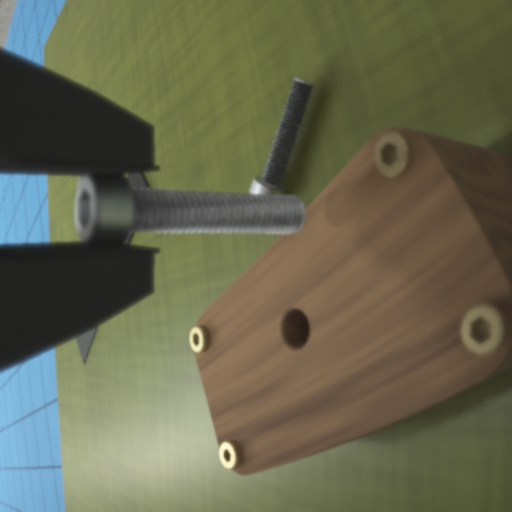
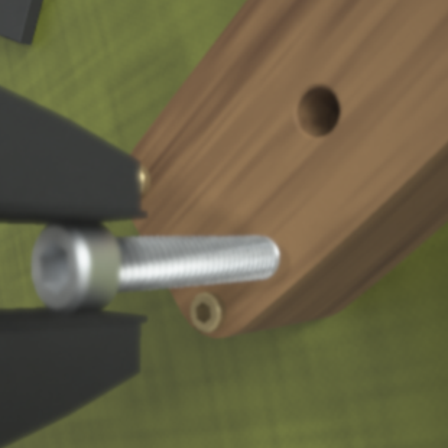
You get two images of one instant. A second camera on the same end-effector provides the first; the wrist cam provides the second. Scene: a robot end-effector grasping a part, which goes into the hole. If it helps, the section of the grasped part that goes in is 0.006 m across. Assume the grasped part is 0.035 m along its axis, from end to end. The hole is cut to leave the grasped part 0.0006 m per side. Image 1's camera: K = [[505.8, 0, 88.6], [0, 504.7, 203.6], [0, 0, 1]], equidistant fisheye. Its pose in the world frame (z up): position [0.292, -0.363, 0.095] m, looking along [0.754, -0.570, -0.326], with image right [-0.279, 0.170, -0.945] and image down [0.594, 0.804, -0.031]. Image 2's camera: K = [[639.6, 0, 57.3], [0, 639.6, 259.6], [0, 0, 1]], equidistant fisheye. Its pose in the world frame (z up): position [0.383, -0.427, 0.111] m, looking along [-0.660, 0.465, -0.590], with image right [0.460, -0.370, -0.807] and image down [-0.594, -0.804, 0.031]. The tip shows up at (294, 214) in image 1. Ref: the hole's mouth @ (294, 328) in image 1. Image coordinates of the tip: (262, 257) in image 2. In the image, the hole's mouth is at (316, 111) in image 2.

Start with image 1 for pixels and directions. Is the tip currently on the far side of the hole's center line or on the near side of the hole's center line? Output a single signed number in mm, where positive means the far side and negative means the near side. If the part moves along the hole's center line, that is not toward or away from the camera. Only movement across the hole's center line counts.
-8.8
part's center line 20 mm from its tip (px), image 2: (159, 262)
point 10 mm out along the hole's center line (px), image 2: (277, 100)
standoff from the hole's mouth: 6.9 mm
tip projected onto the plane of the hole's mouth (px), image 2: (289, 256)
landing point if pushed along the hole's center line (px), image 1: (324, 215)
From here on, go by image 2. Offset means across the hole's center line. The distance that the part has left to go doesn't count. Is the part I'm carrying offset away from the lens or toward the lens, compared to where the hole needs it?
It's offset away from the lens.
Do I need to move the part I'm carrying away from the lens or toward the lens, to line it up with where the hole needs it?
I need to move it toward the lens.
